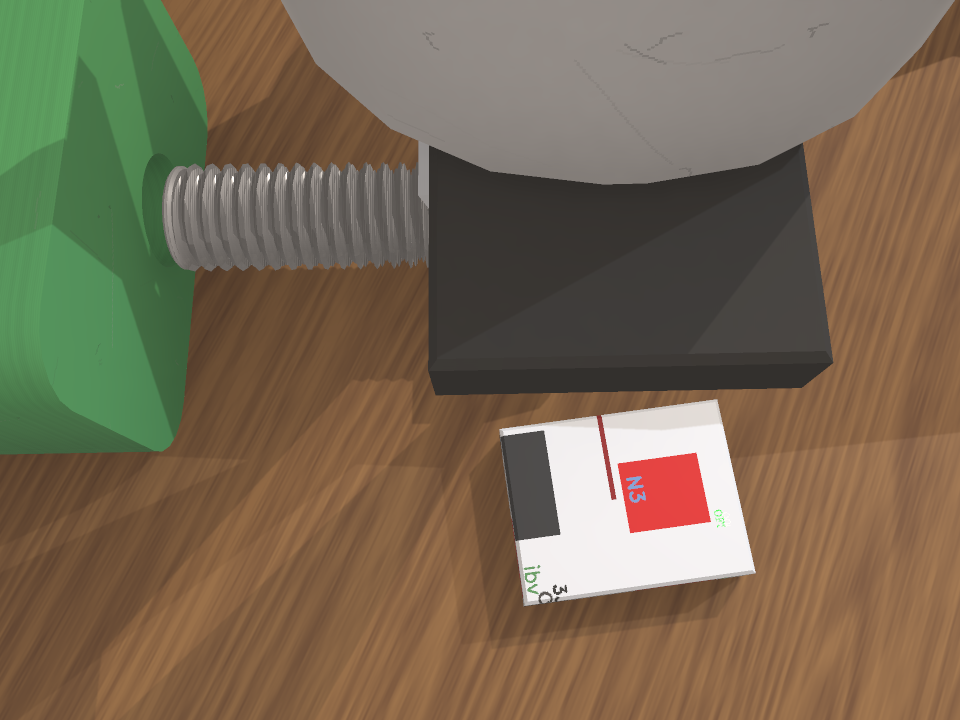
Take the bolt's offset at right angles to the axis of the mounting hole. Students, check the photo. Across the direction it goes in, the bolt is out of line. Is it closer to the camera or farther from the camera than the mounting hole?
Closer

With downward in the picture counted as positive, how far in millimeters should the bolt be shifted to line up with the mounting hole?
-1 mm

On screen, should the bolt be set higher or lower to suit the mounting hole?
higher

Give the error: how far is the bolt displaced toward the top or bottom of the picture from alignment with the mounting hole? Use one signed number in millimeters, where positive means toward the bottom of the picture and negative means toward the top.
+1 mm
